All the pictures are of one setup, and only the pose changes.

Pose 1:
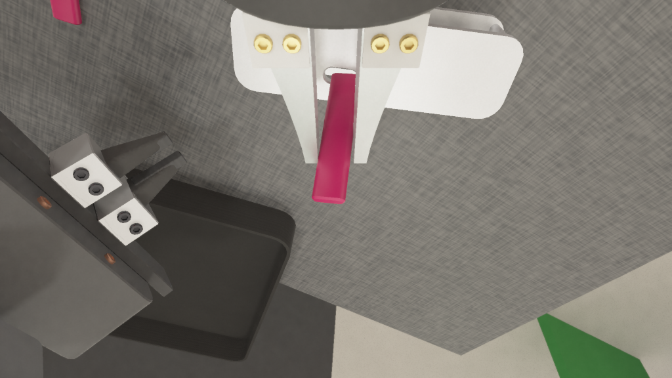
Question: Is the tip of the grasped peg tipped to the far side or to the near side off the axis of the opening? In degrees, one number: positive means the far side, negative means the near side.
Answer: -26.9
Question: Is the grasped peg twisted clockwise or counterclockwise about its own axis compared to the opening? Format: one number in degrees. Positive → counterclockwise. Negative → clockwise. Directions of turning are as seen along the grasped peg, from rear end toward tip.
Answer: 6.7
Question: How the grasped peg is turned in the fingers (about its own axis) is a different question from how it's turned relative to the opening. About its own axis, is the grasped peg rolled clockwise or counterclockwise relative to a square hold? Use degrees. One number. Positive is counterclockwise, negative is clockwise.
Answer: 3.3
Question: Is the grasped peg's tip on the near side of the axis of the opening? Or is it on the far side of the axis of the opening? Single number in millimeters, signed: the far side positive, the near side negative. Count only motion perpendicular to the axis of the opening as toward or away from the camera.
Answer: -1.3
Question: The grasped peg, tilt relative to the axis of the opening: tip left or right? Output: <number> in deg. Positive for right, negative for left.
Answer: 1.5
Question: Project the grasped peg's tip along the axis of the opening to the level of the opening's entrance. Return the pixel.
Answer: [346, 74]
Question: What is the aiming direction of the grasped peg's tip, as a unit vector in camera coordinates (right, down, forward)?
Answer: [0.13, -0.92, 0.38]

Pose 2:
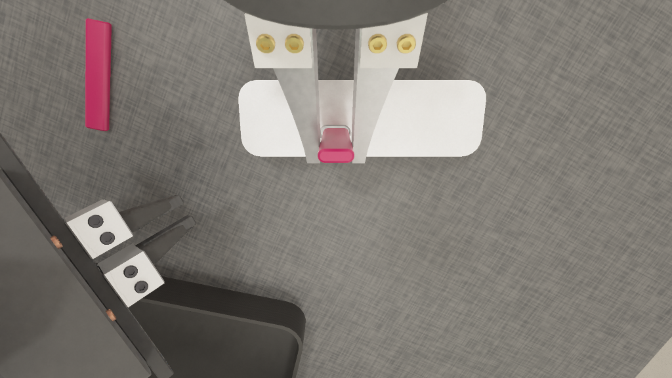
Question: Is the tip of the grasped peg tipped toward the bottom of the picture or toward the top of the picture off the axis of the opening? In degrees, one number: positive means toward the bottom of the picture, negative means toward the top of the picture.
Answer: 0.0
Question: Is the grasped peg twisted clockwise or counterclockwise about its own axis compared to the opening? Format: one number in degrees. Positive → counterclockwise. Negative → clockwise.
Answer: 0.0
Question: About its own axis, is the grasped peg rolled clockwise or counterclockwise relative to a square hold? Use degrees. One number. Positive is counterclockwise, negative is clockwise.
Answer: 0.0
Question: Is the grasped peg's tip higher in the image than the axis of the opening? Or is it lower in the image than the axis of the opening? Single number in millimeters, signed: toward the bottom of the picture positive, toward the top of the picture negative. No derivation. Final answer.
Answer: -0.2
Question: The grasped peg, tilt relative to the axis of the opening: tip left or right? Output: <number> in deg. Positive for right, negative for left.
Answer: 0.0
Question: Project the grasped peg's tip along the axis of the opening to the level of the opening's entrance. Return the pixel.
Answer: [335, 132]
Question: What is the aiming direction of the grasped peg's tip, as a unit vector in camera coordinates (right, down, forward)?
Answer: [0.00, -0.28, 0.96]

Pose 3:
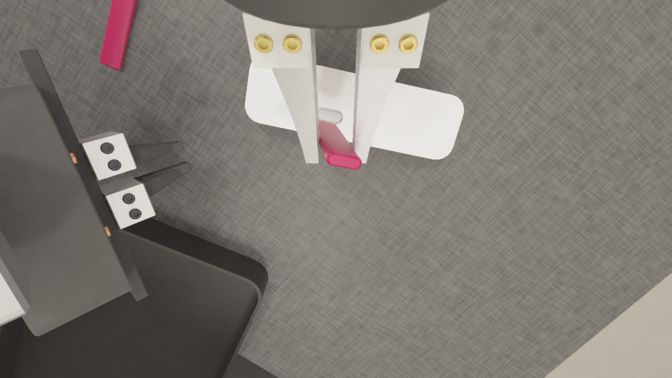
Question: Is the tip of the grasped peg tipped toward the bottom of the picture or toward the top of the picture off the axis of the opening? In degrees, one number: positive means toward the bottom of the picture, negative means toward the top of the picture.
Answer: -3.1
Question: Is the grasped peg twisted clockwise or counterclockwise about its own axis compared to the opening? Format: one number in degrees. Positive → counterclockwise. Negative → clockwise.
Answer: -1.6
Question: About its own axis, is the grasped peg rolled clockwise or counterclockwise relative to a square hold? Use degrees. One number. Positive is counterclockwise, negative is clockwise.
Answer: -13.7
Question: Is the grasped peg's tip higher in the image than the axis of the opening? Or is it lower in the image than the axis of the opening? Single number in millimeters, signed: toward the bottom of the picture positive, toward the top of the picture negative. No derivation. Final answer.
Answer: 1.8
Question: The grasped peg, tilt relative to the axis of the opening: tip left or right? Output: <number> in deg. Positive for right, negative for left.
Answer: -8.3
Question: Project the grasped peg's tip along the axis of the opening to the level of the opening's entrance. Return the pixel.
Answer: [326, 119]
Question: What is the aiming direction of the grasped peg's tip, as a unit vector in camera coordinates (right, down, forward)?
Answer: [-0.14, -0.36, 0.92]

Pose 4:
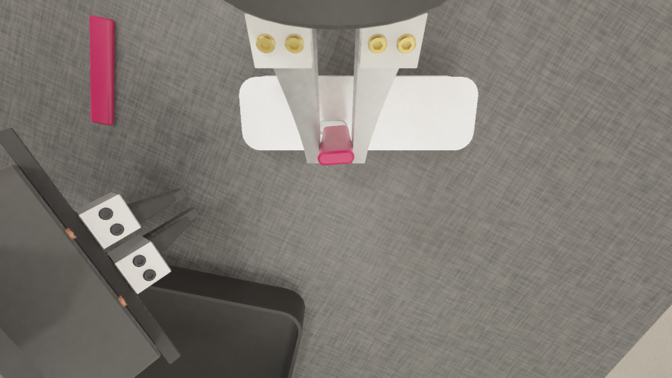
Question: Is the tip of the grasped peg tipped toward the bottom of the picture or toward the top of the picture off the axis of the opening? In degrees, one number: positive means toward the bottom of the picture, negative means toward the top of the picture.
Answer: 0.0
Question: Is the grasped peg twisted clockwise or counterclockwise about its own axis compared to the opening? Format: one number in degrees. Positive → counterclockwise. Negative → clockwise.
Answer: 4.6
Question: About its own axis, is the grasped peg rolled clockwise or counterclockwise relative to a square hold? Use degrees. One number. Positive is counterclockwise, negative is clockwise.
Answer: 4.6
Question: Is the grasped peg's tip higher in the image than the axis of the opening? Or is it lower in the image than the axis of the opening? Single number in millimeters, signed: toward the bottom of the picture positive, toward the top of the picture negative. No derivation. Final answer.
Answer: -0.1
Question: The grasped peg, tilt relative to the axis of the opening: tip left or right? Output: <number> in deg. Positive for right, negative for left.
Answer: 0.0
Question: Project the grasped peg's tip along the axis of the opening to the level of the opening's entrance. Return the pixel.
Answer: [335, 127]
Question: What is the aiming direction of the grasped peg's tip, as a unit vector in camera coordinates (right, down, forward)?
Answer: [0.00, -0.32, 0.95]

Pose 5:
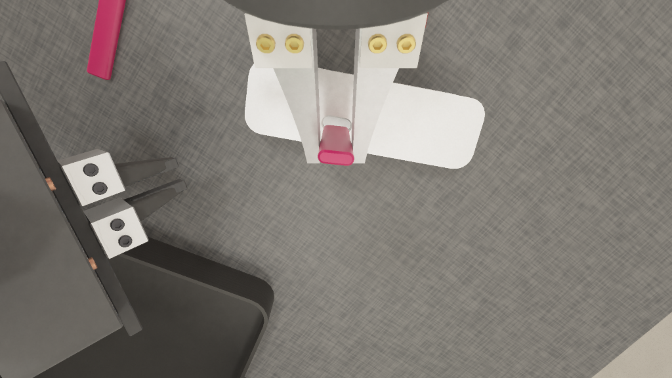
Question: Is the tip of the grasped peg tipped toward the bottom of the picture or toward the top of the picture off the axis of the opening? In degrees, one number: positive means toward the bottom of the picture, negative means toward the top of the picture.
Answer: 0.0
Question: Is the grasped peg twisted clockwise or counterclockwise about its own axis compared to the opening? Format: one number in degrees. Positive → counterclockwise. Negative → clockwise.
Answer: 4.4
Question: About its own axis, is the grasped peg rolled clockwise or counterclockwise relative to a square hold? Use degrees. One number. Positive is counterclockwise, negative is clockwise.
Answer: -6.0
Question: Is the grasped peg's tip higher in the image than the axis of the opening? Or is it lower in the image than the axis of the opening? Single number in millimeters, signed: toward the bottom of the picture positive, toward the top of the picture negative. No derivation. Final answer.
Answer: 1.9
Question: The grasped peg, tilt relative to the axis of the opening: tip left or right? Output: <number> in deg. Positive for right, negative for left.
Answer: 0.0
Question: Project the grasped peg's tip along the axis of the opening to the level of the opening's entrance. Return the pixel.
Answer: [336, 128]
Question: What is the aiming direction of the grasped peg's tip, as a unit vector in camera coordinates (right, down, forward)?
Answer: [0.00, -0.32, 0.95]

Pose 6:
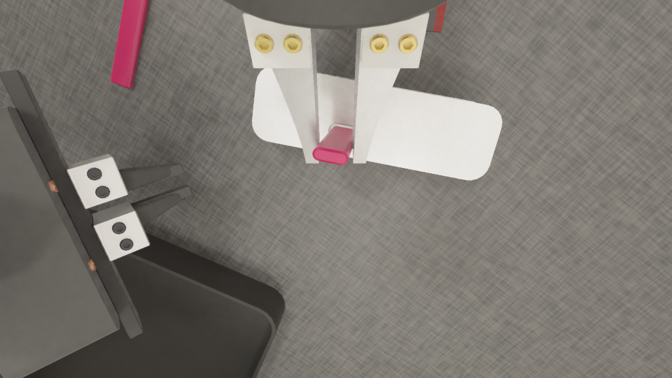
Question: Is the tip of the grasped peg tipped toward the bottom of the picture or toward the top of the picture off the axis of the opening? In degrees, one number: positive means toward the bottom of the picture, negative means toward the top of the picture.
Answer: 0.0
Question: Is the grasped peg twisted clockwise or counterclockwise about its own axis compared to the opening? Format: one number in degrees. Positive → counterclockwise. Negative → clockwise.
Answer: 0.0
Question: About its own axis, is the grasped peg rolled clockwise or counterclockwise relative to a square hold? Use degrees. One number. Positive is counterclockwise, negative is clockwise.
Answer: -9.9
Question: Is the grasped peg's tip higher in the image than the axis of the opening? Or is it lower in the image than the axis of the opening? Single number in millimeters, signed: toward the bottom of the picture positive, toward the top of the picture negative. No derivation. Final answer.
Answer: -0.2
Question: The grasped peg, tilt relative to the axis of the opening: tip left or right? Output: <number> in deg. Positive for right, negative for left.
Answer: 0.0
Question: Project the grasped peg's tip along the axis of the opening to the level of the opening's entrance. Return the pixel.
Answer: [344, 131]
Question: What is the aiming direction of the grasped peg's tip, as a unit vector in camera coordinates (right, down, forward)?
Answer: [0.10, -0.29, 0.95]

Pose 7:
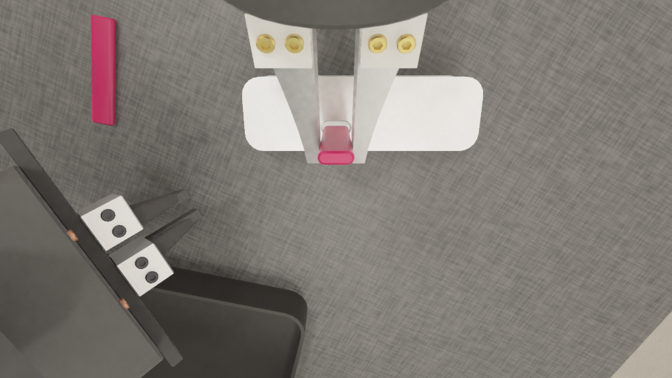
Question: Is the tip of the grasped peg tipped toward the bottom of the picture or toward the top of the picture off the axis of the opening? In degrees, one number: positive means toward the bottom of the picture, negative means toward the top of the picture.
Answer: 0.0
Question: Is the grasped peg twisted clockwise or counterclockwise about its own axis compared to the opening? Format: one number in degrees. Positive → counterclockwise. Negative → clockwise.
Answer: 0.0
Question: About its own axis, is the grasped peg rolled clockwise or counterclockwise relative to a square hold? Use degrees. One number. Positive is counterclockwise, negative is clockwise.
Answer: 0.0
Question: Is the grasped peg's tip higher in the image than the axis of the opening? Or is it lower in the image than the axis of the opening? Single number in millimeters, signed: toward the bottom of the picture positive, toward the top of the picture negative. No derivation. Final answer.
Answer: 0.0
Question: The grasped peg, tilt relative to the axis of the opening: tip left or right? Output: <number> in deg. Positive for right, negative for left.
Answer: 0.0
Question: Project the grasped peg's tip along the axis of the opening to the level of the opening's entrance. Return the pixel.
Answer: [336, 128]
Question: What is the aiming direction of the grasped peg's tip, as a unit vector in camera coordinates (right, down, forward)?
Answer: [0.00, -0.32, 0.95]

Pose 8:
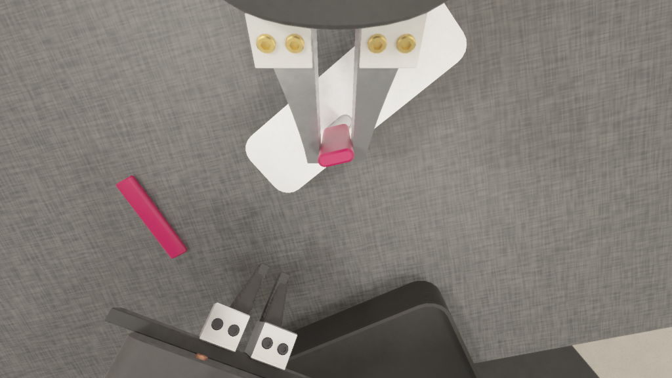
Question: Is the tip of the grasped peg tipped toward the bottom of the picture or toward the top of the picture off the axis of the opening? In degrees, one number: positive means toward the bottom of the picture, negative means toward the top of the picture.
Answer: 0.0
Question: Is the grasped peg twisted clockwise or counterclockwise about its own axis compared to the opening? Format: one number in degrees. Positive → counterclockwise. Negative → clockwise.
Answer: -26.0
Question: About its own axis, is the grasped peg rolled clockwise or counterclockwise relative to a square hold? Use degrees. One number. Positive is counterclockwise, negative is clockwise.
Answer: 13.4
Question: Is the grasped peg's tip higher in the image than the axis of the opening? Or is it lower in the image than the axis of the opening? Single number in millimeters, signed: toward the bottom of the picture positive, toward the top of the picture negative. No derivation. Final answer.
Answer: 0.6
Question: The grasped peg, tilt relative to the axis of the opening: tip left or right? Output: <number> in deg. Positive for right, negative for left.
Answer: 0.0
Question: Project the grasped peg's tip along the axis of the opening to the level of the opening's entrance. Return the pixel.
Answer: [336, 128]
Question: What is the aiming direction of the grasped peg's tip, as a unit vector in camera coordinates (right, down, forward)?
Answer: [0.00, -0.32, 0.95]
